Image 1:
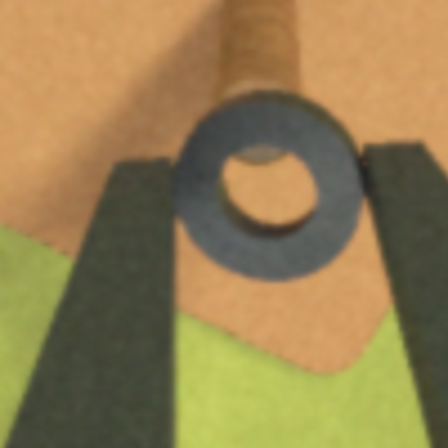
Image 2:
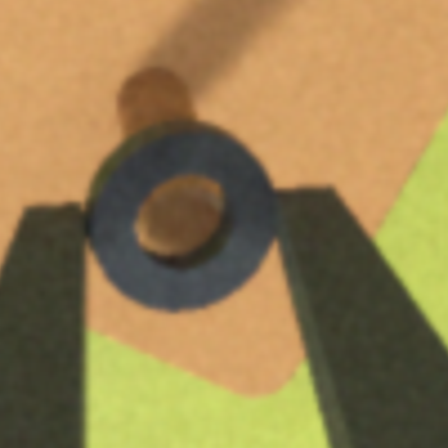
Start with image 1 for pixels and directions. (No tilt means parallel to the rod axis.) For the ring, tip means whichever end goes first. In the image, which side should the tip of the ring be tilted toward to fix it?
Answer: Left
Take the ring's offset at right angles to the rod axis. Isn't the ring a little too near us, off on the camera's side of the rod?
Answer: No
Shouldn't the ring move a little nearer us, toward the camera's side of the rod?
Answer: Yes
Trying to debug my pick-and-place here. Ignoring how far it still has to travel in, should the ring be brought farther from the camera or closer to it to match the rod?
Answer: Closer
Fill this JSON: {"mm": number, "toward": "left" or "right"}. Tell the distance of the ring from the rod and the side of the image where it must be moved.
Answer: {"mm": 1.7, "toward": "left"}
